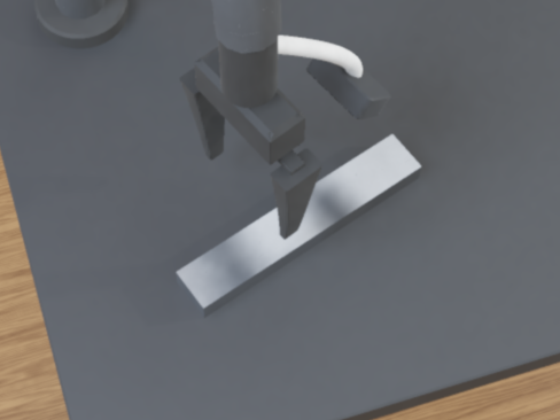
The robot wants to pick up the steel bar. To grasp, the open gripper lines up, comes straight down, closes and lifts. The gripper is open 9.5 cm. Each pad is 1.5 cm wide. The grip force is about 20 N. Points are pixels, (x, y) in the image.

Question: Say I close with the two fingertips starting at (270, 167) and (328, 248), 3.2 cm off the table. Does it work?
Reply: No
